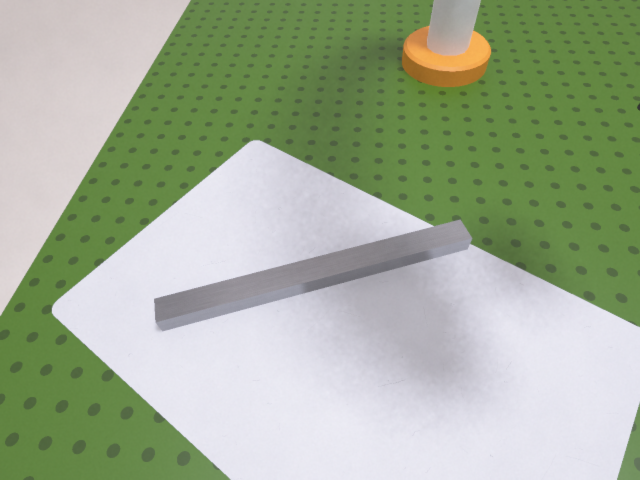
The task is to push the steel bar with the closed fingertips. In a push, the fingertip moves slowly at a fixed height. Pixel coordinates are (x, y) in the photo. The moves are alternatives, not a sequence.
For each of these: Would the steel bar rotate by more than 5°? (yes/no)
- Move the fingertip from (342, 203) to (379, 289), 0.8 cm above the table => yes
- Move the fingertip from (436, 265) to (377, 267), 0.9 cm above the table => no
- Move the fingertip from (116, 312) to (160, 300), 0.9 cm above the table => no
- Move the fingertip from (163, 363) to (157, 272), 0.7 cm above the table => yes
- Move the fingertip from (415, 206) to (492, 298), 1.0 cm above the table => yes
